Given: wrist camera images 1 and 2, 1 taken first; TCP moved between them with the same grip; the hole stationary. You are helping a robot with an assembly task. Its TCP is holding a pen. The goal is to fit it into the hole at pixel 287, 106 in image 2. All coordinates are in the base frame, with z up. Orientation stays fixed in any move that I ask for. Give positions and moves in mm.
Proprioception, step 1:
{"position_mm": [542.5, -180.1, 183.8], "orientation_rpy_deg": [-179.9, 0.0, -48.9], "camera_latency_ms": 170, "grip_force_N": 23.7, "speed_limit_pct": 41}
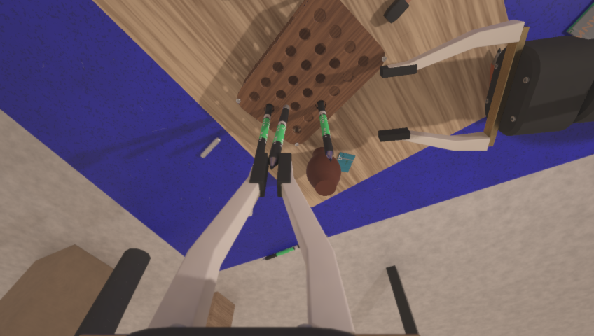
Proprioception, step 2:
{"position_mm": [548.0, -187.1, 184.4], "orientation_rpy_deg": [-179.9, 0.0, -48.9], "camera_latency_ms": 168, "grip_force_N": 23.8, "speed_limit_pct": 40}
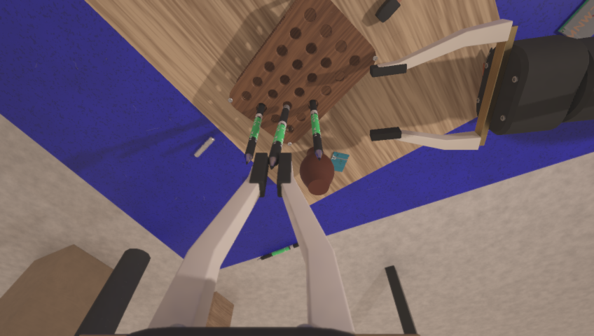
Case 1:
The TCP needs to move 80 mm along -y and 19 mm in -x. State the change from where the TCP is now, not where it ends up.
[-19.0, -80.0, 0.0]

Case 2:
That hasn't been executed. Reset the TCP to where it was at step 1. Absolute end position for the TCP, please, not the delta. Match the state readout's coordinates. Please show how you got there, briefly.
Now at [548.0, -187.1, 184.4]
Move by [-5.5, 7.0, -0.6]
x: 548.0 - 5.5 = 542.5
y: -187.1 + 7.0 = -180.1
z: 184.4 - 0.6 = 183.8
Final answer: [542.5, -180.1, 183.8]
